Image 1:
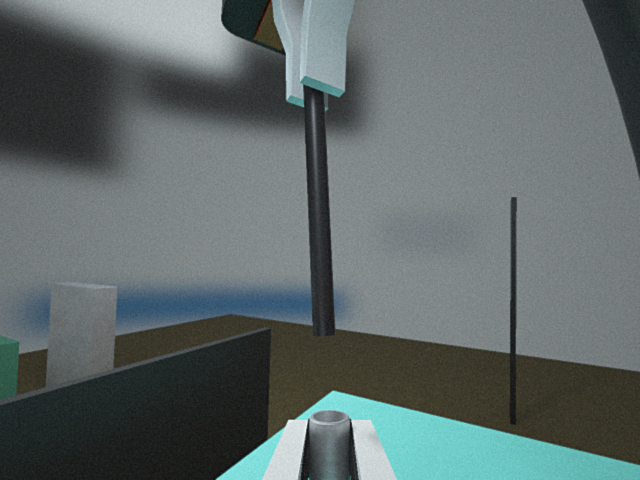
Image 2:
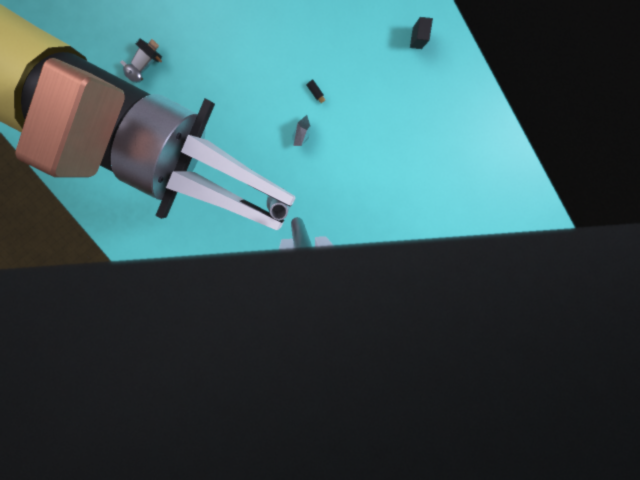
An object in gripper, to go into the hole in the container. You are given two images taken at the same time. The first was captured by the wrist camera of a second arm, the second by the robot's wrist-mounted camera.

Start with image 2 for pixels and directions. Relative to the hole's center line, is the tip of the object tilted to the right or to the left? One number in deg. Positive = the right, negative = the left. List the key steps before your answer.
Tip at [297, 223]
50 mm back along its center line: [300, 236]
If it were straight, that would be at [302, 242]
The difference has a component of 1.7 px to the left
At about 1.79 px/mm, that's 1.7 / 1.79 = 0.9 mm
Its rear end leans asin(0.9 / 50) = 1° that way, so its tip points to the right
Answer: +1

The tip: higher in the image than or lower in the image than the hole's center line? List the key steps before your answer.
Tip at [297, 223], hole at [278, 211]
Gap along the axis ≈ 25.3 mm
Pushed straight in, it lands at [295, 216]
Its miss has a component of 5.3 px toward the bottom of the picture
Scale that way ≈ 1.3 px/mm
Offset = 5.3 / 1.3 = 4.1 mm
Answer: lower

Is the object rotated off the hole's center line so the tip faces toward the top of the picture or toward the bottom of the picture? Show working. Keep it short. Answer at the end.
Tip at [297, 223]
50 mm back along its center line: [300, 236]
If it were straight, that would be at [302, 242]
The difference has a component of 5.4 px toward the top of the picture
At about 1.73 px/mm, that's 5.4 / 1.73 = 3.1 mm
Its rear end leans asin(3.1 / 50) = 4° that way, so its tip points toward the bottom of the picture
Answer: down
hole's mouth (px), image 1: [329, 416]
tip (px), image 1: [324, 334]
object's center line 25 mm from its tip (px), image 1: [321, 270]
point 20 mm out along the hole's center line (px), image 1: [329, 354]
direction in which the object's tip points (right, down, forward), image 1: [0.05, 0.99, -0.12]
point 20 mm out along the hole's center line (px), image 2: [279, 216]
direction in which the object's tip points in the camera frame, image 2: [-0.10, -0.21, 0.97]
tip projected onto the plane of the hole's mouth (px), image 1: [324, 404]

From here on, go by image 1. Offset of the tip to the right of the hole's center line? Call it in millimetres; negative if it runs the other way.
-2.0

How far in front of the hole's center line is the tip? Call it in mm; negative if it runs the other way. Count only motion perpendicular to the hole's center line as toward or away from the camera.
-12.9

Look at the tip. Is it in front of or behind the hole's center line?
behind

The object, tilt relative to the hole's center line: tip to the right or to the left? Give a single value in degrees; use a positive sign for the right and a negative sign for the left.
+3

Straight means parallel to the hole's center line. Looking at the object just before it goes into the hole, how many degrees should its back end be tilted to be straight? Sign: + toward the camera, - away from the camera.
-3°

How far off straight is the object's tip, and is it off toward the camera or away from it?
3°, away from the camera
